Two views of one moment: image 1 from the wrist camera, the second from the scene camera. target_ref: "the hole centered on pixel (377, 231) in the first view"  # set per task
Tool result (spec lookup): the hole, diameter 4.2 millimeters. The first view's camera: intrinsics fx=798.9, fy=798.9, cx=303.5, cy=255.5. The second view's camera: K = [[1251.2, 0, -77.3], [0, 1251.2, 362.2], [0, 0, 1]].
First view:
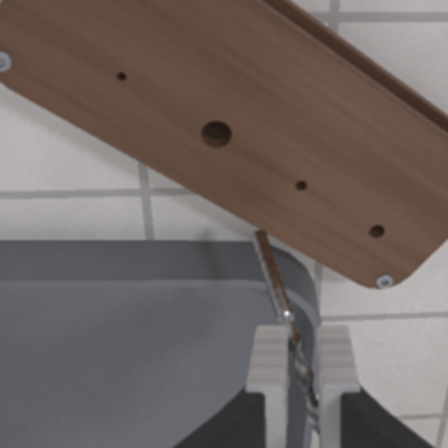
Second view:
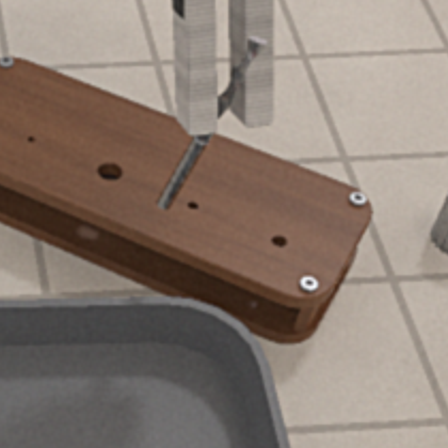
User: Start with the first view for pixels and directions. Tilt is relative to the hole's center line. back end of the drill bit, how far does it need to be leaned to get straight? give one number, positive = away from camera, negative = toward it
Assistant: -10.2°
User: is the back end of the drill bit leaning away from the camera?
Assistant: yes
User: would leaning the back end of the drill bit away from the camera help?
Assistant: no
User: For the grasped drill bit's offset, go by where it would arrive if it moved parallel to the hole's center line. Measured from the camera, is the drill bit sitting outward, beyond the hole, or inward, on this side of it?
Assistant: Inward
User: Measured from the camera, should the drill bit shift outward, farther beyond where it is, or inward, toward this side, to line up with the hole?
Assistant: Outward
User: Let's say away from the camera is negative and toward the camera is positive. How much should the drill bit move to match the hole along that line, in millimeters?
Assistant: -12.6 mm
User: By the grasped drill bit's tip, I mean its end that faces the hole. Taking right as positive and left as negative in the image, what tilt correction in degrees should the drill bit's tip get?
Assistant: 8.1°
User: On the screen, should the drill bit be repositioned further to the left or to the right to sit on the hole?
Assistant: It should be repositioned further to the right.
